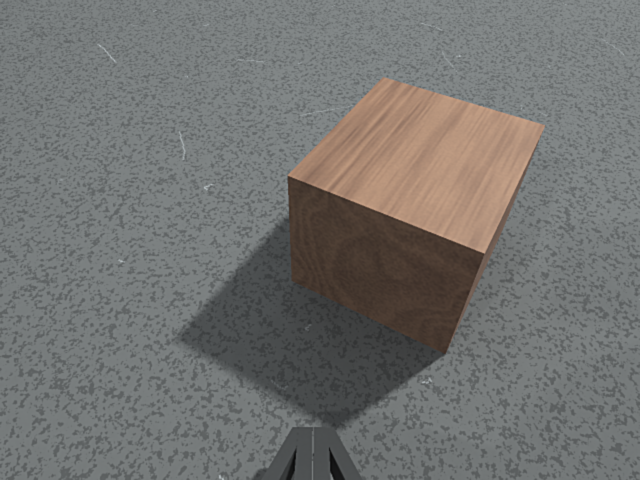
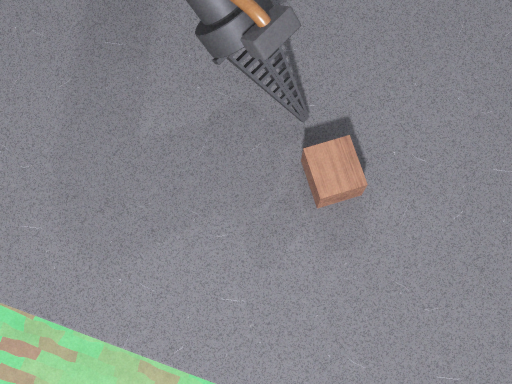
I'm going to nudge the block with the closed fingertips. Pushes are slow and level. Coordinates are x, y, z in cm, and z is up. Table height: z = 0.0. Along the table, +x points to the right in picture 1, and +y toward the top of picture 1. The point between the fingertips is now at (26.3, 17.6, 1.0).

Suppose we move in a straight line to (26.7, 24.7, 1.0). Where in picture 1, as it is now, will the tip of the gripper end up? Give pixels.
(327, 223)

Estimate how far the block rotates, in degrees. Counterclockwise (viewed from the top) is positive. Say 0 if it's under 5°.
-30
